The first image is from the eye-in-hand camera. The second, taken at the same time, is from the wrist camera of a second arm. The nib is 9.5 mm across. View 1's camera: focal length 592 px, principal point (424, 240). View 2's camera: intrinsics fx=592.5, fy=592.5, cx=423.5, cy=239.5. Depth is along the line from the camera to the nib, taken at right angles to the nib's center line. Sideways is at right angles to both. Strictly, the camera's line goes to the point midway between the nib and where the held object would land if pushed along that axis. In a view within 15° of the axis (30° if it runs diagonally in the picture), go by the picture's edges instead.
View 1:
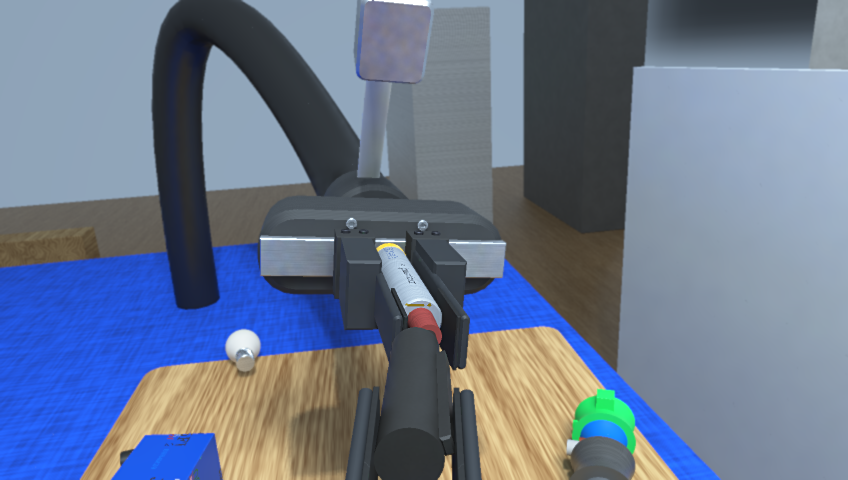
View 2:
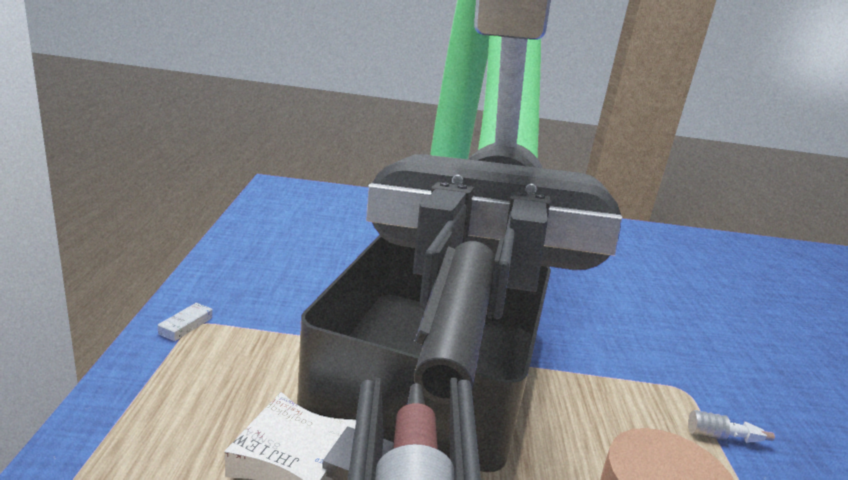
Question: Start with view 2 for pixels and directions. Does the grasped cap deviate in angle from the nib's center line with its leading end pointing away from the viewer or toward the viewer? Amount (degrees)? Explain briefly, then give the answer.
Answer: Leading end at (442, 382)
50 mm back along its center line: (470, 272)
If it were straight, that would be at (438, 272)
The difference has a component of 1.5 px toward the viewer
At about 2.78 px/mm, that's 1.5 / 2.78 = 0.5 mm
Its rear end leans asin(0.5 / 50) = 1° that way, so its leading end points away from the viewer
Final answer: Away, 1°

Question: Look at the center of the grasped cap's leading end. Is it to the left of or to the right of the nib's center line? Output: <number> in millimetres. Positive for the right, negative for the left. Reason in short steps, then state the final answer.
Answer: Leading end at (442, 382), nib at (416, 388)
Gap along the axis ≈ 1.4 mm
Pushed straight on, it lands at (443, 386)
Its miss has a component of 26.6 px to the right
Scale that way ≈ 4.29 px/mm
Offset = 26.6 / 4.29 = 6.2 mm
Final answer: 6.2

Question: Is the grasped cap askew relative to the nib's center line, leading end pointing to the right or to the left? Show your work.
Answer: Leading end at (442, 382)
50 mm back along its center line: (470, 272)
If it were straight, that would be at (438, 272)
The difference has a component of 32.1 px to the right
At about 3.24 px/mm, that's 32.1 / 3.24 = 9.9 mm
Its rear end leans asin(9.9 / 50) = 11° that way, so its leading end points to the left
Final answer: Left
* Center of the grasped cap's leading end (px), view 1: (415, 349)
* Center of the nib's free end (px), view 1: (434, 349)
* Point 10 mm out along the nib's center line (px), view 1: (442, 363)
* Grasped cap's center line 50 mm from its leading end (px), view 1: (410, 441)
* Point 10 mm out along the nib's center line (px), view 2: (416, 360)
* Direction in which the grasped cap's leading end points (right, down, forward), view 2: [-0.20, 0.47, -0.86]
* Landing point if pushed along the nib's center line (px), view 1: (414, 347)
